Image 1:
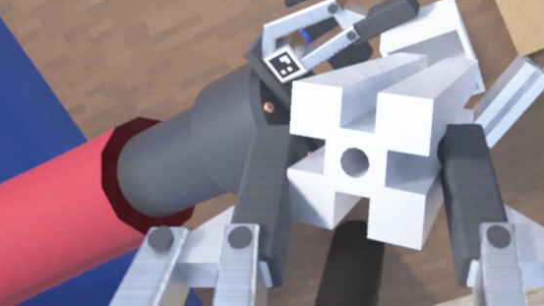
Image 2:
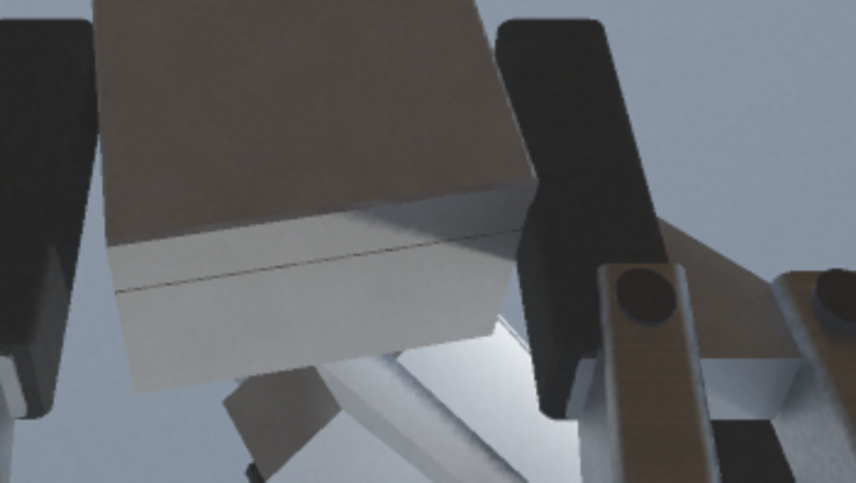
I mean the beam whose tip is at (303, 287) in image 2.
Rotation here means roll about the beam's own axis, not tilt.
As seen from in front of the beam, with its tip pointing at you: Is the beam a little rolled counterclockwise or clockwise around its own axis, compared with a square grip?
counterclockwise
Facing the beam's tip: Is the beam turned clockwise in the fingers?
no
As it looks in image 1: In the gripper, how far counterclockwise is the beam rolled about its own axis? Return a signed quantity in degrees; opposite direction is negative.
-5
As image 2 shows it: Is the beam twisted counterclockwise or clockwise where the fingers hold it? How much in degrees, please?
5° counterclockwise
